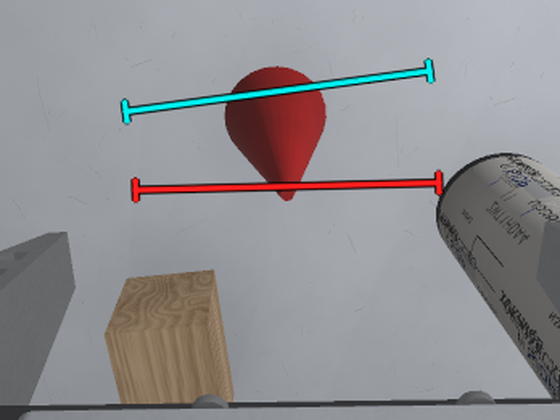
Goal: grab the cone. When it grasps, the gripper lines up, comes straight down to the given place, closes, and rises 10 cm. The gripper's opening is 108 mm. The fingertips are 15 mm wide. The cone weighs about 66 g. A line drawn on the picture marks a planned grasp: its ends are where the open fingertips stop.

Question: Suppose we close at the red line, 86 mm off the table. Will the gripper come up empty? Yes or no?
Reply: No
